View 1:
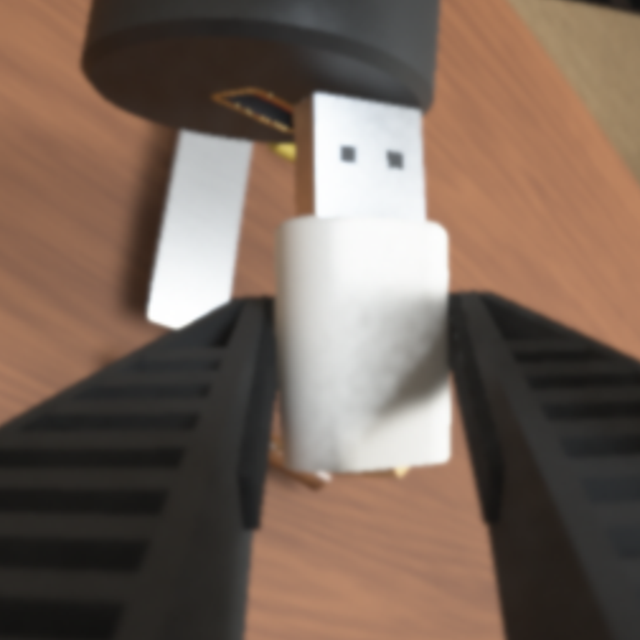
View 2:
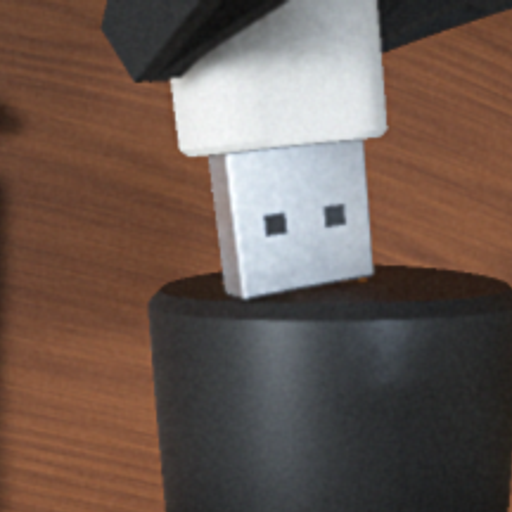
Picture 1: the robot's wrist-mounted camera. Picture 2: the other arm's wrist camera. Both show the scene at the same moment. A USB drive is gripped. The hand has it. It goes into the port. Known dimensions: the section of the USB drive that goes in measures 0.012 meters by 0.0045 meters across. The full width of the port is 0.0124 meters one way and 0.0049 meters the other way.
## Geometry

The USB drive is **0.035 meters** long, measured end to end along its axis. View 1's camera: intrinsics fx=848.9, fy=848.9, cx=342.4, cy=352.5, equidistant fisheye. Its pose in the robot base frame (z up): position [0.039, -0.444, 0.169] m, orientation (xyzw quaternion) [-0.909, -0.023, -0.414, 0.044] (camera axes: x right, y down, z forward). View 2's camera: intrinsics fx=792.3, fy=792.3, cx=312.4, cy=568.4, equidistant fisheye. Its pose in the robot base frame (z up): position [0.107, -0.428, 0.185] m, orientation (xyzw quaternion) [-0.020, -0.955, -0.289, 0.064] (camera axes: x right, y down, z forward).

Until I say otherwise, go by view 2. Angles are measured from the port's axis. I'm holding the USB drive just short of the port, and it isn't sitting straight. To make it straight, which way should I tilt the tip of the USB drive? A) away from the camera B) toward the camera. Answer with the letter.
B

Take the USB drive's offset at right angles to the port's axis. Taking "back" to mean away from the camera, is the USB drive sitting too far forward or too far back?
too far forward

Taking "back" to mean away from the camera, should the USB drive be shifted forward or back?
back

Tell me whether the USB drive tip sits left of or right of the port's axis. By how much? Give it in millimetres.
0.5 mm right

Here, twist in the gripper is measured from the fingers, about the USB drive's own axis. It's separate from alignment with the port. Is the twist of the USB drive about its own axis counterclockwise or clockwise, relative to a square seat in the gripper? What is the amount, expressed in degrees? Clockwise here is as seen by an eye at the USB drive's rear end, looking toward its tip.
31° clockwise

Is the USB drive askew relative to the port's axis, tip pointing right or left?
Right

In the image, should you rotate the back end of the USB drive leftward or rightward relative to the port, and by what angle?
Rightward, 4°

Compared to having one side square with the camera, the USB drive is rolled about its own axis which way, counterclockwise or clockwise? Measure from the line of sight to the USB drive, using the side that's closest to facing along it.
Counterclockwise

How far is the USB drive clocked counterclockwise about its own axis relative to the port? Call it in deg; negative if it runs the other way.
+27
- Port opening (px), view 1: (273, 111)
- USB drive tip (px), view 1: (357, 106)
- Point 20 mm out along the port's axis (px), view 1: (253, 297)
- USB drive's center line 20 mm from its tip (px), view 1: (363, 309)
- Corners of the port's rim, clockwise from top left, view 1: (217, 97), (254, 91), (324, 125), (289, 129)
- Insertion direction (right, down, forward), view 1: [0.09, -1.00, 0.02]
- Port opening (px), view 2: (295, 279)
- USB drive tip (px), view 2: (300, 283)
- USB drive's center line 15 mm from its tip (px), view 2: (282, 108)
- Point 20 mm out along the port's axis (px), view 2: (290, 79)
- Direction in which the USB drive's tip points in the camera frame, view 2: [0.09, 0.84, 0.53]
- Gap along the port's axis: 0.8 mm
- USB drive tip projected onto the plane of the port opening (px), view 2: (300, 293)
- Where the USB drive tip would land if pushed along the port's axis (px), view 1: (358, 98)
